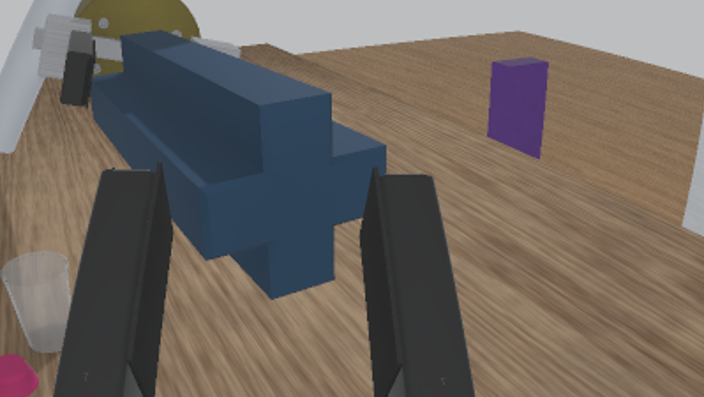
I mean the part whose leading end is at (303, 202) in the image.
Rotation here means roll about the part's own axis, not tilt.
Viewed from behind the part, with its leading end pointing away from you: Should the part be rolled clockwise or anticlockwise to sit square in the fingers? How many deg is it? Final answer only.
16 deg anticlockwise
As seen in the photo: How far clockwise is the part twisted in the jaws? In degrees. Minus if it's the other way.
-16
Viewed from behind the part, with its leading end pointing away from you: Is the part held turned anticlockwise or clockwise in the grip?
clockwise
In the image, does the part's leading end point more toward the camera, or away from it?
toward
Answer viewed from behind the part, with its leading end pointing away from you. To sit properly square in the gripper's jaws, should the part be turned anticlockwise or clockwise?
anticlockwise
